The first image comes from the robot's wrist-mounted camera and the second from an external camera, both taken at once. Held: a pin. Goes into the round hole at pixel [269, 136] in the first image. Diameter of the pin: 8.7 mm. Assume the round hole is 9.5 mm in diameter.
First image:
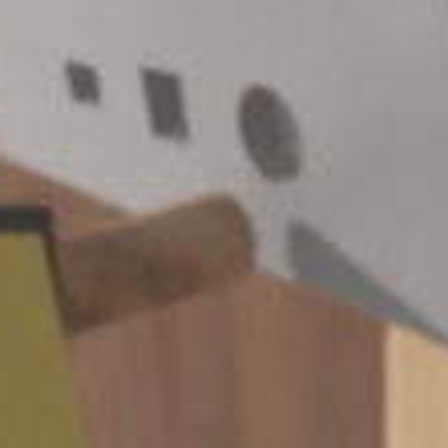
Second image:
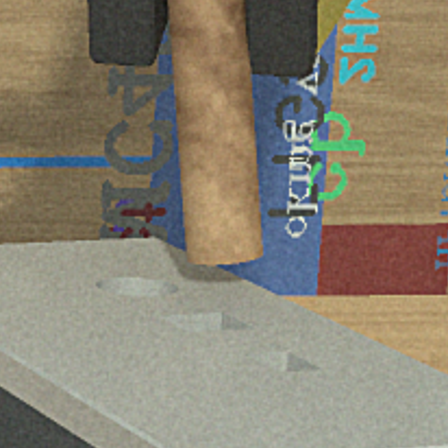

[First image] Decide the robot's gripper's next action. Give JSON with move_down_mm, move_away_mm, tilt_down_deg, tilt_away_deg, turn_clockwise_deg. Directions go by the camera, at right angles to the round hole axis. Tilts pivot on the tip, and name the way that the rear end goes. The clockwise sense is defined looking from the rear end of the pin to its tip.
{"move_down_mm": -7.0, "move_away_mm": -6.9, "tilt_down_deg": 5, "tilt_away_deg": 6, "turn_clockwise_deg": 0}
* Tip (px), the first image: (227, 236)
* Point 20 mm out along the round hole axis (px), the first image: (74, 213)
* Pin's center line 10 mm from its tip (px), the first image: (137, 264)
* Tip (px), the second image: (224, 256)
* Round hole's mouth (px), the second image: (136, 286)
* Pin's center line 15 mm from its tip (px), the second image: (215, 126)
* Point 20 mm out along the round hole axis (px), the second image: (147, 113)
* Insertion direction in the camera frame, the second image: [-0.03, 0.96, 0.28]
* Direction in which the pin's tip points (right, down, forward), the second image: [0.10, 0.96, 0.25]
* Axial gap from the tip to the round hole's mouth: 3.8 mm
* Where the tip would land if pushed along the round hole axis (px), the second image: (222, 289)
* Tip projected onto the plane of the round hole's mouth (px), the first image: (261, 222)

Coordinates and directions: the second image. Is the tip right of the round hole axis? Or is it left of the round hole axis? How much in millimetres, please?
9.8 mm right

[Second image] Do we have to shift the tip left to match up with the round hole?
Yes
